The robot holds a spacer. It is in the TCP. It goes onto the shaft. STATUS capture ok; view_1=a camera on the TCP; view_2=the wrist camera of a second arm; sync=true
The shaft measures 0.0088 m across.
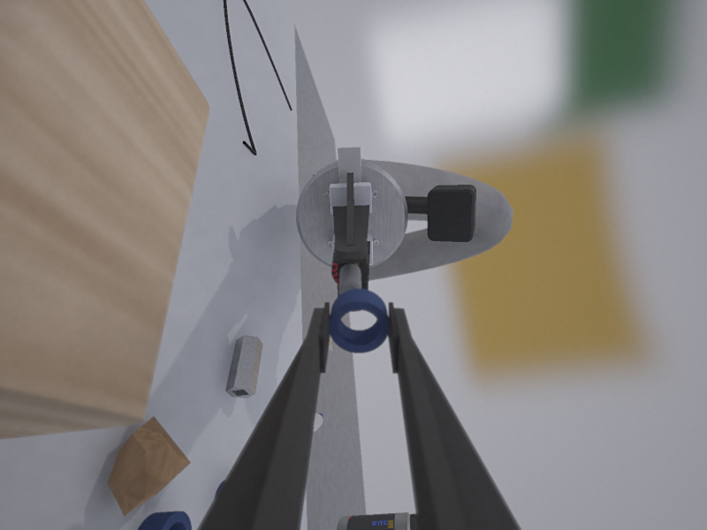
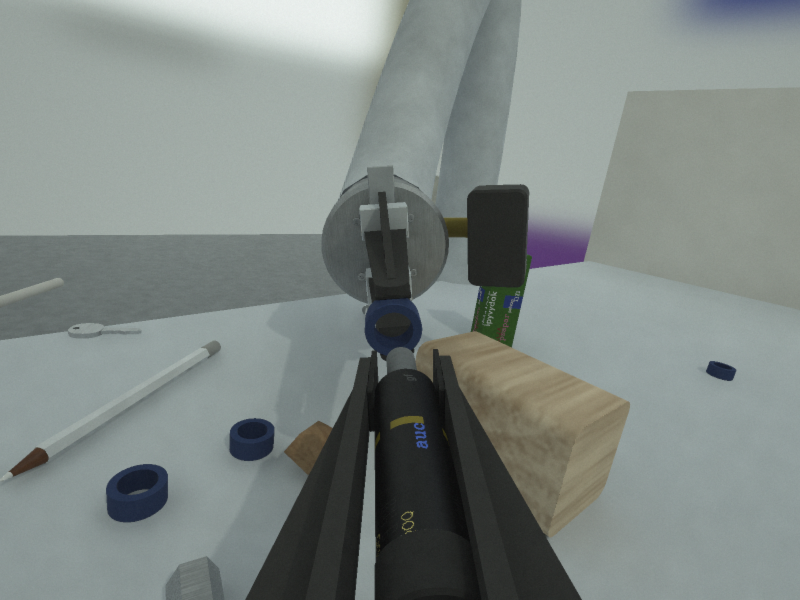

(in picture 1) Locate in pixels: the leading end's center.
(359, 313)

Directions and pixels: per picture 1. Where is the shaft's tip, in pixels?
(350, 292)

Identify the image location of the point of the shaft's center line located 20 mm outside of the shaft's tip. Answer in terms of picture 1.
(350, 320)

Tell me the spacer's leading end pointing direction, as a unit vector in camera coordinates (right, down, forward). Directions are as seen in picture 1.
[0.02, -0.37, 0.93]

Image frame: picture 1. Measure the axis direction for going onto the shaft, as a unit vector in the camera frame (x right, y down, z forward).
[0.00, -0.37, 0.93]

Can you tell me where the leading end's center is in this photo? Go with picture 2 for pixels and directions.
(393, 330)

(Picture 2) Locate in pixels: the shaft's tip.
(400, 358)

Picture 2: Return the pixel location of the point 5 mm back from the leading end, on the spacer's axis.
(392, 324)

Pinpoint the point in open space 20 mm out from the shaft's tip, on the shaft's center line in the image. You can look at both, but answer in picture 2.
(396, 330)

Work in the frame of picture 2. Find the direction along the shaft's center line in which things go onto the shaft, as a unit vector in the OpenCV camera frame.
[0.05, 0.35, -0.93]

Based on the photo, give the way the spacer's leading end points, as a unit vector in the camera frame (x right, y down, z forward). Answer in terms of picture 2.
[0.05, 0.33, -0.94]

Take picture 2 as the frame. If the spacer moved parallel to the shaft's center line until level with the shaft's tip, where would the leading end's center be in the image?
(395, 349)

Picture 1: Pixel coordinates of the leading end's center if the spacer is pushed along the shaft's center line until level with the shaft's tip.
(358, 295)

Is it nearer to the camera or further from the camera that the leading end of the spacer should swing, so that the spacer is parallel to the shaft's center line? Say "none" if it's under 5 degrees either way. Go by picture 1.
none

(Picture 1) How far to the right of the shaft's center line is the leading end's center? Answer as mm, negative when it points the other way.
3

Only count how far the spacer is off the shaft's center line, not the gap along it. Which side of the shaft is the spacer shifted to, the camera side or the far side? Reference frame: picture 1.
The far side, 1 mm.

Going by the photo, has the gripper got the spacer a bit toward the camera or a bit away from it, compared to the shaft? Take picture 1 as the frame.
A bit away from the camera, 1 mm.

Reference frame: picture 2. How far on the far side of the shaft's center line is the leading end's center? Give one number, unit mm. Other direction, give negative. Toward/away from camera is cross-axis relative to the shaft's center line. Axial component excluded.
-3

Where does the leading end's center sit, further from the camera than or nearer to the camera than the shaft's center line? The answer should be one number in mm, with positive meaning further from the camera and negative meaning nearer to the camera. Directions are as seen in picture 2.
-3
